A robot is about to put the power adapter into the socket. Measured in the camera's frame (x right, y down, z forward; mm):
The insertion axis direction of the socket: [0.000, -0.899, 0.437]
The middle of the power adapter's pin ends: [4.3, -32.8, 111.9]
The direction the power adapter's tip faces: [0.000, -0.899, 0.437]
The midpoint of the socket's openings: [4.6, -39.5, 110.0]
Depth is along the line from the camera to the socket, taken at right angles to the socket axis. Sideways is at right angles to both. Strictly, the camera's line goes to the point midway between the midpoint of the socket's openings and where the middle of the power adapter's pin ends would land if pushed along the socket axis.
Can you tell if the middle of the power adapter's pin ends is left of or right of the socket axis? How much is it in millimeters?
Left, 1 mm
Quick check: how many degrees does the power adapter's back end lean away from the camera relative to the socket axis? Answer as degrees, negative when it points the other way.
0
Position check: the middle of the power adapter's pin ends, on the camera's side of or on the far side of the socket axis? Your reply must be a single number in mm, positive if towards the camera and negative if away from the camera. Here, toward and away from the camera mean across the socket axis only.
-5
